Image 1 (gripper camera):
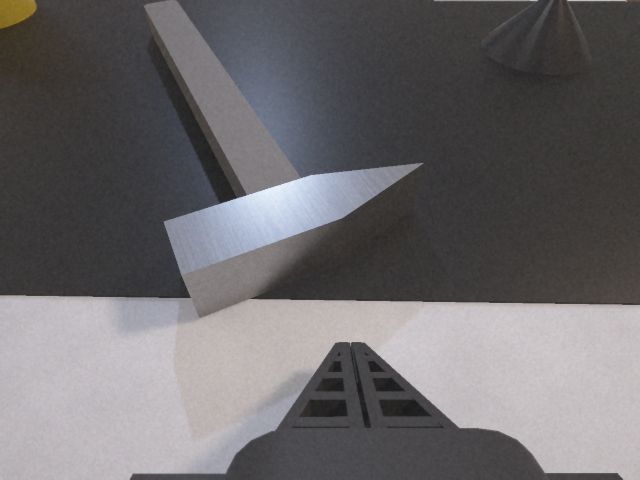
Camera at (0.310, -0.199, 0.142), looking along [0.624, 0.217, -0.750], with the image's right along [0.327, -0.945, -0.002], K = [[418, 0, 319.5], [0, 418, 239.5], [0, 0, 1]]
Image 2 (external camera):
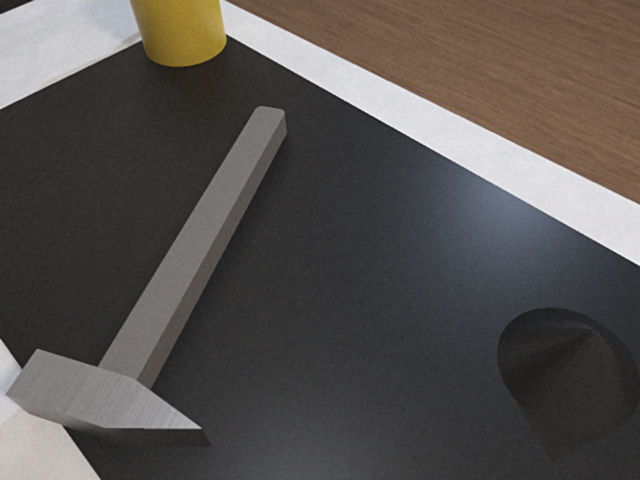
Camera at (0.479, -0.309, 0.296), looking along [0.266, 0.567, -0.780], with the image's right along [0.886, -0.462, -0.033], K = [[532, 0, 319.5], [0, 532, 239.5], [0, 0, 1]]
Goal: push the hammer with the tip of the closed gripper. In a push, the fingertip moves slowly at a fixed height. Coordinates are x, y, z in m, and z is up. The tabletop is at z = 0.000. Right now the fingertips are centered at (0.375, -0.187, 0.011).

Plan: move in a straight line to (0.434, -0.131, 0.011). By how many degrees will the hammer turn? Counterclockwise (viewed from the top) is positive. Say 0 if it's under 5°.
0

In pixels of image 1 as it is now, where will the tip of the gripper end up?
(267, 201)

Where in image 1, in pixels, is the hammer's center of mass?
(272, 206)

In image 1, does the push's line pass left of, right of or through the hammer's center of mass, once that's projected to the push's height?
Through it
